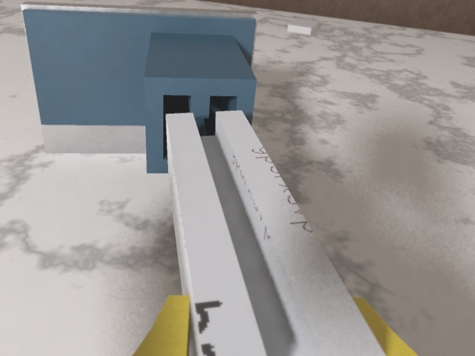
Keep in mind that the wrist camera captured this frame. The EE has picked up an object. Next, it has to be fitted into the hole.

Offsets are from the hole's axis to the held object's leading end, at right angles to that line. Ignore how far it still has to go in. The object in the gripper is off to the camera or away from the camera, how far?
Away from the camera, 1 mm.
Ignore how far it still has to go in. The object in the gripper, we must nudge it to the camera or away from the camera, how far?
To the camera, 1 mm.
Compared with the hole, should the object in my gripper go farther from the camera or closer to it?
It should go closer to the camera.
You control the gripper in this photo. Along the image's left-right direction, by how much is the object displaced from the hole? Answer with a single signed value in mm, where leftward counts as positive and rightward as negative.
-1 mm
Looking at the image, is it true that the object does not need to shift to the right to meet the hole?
Yes
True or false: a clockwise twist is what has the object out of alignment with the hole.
False
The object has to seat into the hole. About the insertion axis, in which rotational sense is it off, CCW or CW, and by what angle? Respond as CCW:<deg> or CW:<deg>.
CCW:2
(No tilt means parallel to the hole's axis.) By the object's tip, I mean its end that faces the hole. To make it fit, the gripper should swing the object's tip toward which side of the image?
Right
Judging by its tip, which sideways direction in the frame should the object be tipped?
Right
